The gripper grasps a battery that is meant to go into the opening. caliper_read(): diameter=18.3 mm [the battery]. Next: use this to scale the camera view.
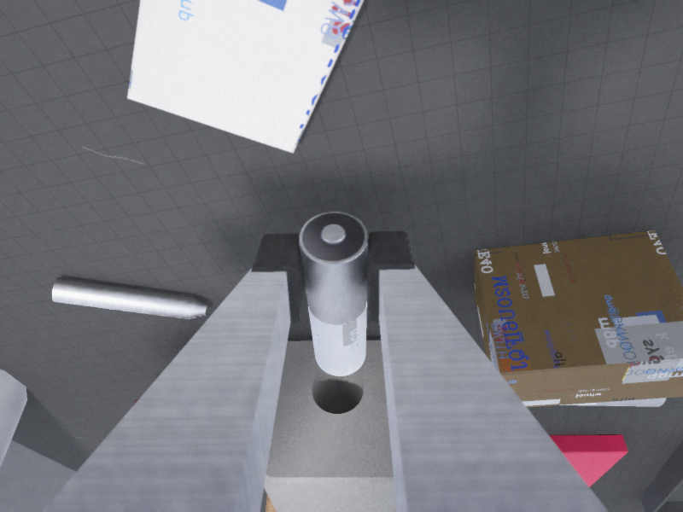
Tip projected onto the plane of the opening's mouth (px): (342, 383)
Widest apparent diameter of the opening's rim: 52 px
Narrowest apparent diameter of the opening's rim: 48 px
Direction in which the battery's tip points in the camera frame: [0.03, 0.62, 0.79]
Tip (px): (340, 353)
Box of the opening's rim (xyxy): [311, 365, 363, 413]
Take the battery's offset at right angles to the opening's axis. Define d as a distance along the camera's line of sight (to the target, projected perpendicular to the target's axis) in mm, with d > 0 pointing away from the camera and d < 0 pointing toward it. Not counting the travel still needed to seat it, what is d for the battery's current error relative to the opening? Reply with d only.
2.0
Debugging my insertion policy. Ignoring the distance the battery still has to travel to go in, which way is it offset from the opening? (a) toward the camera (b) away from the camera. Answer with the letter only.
b
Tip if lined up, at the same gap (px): (335, 358)
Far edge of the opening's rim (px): (336, 365)
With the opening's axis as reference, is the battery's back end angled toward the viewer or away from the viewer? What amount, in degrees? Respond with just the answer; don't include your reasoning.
Toward, 0.9°
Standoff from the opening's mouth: 0.0249 m
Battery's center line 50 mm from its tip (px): (335, 270)
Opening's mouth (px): (337, 388)
